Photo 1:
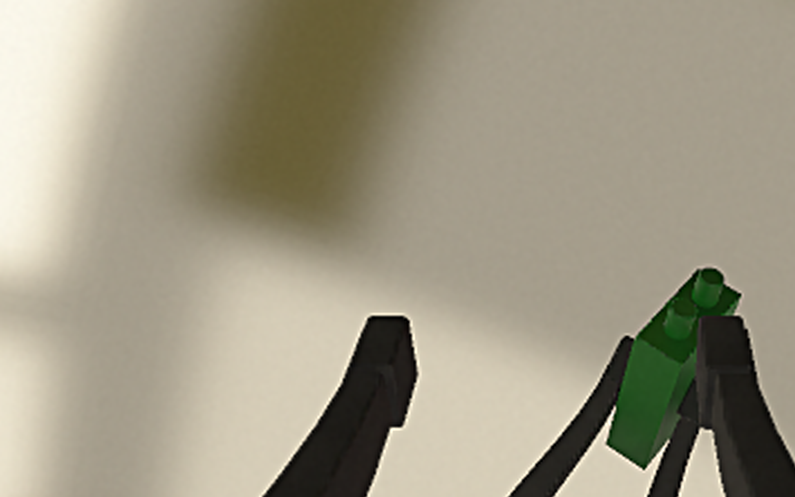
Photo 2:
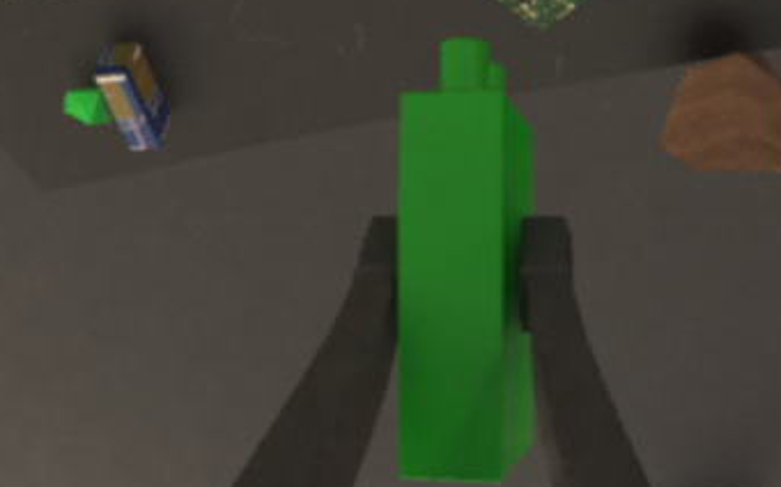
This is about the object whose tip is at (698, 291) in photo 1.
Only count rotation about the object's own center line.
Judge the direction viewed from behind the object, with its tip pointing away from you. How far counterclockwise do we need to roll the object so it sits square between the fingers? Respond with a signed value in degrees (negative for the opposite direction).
-7.1
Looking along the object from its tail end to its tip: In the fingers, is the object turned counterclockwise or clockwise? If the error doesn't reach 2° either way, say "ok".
Counterclockwise
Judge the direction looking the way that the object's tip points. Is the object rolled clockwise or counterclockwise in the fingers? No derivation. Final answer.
Counterclockwise
